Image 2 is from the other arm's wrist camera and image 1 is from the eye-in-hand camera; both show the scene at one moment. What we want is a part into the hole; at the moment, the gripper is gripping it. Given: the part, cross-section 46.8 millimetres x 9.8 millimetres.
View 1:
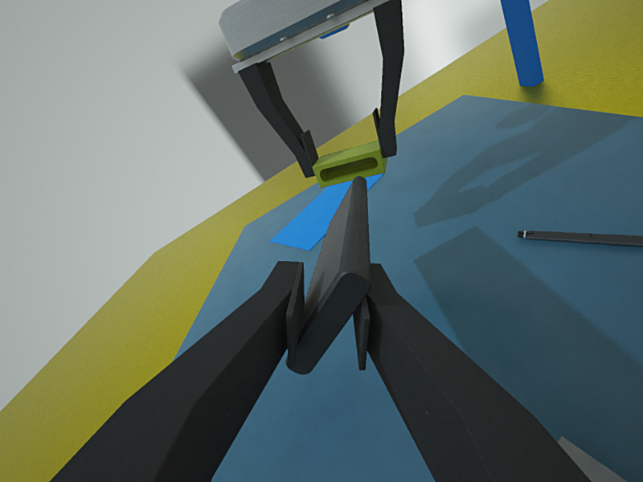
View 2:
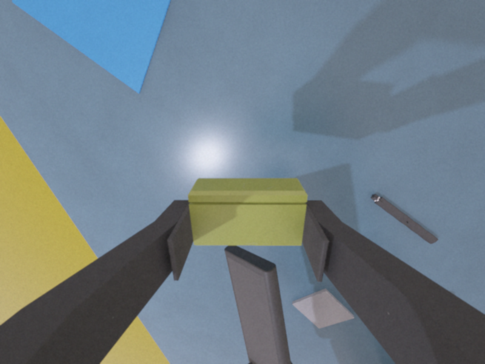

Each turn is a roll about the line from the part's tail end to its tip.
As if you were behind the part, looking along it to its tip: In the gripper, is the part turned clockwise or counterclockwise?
clockwise

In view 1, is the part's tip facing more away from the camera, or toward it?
away

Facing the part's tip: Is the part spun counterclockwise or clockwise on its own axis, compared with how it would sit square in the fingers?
counterclockwise

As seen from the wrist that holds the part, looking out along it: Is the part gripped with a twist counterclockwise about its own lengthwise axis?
no

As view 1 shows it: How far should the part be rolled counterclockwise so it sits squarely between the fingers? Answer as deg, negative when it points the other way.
+26
